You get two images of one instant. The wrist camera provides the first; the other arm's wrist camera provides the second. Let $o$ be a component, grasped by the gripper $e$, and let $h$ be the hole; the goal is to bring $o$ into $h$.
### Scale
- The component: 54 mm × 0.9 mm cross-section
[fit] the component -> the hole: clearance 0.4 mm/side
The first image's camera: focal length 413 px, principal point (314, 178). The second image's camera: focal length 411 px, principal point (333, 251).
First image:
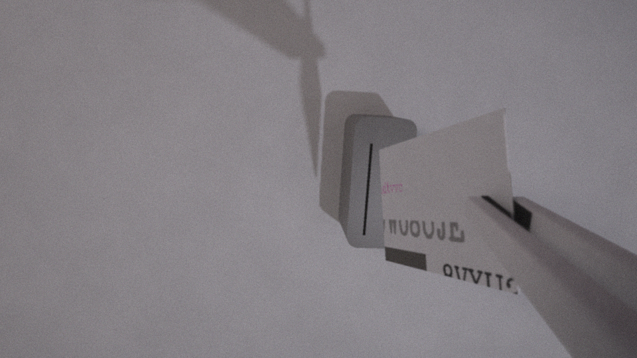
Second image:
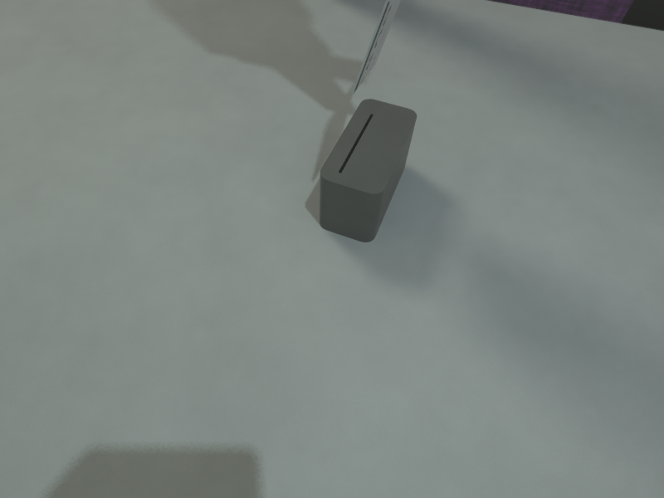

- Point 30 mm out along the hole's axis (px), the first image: (378, 203)

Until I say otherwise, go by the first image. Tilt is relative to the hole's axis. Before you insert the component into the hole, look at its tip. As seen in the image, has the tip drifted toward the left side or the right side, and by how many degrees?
The left side, 12 degrees

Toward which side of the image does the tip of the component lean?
Left
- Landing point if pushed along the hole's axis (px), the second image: (357, 139)
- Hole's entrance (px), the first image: (367, 190)
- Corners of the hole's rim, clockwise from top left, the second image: (370, 114), (373, 115), (341, 172), (338, 171)

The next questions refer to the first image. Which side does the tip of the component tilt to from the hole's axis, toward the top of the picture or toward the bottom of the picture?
Down

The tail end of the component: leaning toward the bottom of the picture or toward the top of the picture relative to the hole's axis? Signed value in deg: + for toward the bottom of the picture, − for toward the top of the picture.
-15
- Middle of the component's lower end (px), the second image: (364, 77)
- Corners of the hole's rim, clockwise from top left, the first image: (369, 144), (372, 144), (365, 234), (362, 234)
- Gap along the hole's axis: 38.6 mm
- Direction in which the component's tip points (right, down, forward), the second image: [-0.32, 0.69, 0.65]
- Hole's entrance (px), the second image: (357, 141)

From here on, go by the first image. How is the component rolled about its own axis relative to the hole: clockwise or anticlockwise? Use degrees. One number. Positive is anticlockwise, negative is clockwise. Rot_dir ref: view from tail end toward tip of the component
3
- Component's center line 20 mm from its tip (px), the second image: (380, 35)
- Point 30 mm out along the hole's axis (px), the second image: (362, 94)
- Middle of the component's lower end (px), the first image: (382, 204)
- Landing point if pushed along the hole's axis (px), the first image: (367, 187)
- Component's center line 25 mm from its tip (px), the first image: (408, 203)
